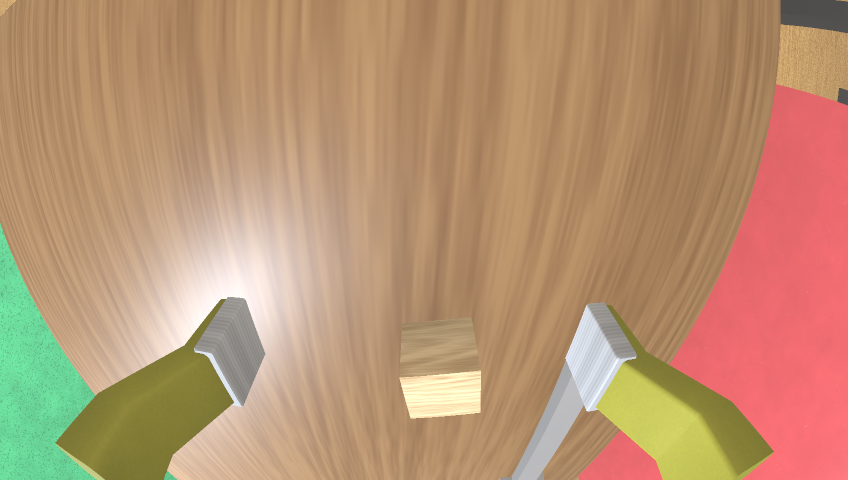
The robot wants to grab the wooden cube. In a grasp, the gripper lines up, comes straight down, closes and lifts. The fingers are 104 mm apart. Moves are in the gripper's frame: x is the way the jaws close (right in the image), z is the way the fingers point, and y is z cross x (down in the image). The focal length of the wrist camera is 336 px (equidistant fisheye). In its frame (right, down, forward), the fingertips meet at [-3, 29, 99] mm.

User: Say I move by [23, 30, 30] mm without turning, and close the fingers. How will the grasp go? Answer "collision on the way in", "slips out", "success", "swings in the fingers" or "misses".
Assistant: success

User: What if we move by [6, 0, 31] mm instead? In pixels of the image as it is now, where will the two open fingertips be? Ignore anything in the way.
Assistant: [299, 275] and [560, 278]

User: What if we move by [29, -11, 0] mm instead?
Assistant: [337, 307] and [655, 301]

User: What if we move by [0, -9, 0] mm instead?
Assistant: [248, 306] and [583, 311]

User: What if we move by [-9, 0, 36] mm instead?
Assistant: [270, 267] and [523, 272]

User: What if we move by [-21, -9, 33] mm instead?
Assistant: [238, 250] and [500, 255]

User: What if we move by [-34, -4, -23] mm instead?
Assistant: [143, 353] and [488, 388]

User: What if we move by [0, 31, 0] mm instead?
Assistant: [279, 385] and [550, 389]

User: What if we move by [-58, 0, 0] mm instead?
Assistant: [137, 310] and [394, 337]
